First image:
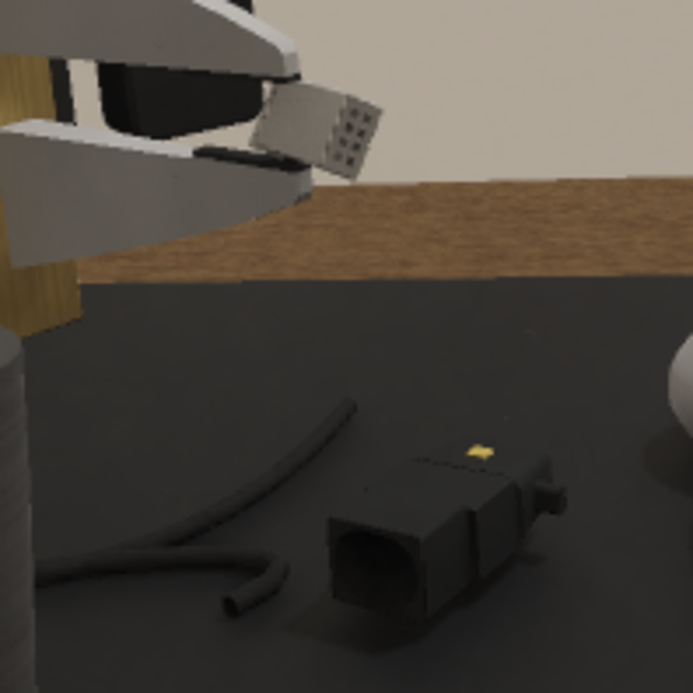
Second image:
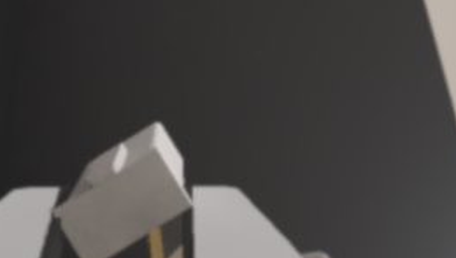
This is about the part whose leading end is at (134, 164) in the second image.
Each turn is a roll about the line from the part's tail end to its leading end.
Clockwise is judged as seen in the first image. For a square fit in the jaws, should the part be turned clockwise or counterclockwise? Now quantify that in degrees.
Counterclockwise, 31 degrees
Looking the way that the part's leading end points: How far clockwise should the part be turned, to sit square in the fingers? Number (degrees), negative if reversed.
31
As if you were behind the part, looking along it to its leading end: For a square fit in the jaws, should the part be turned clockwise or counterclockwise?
Clockwise
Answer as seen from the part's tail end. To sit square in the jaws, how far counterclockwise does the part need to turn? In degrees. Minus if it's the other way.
-31
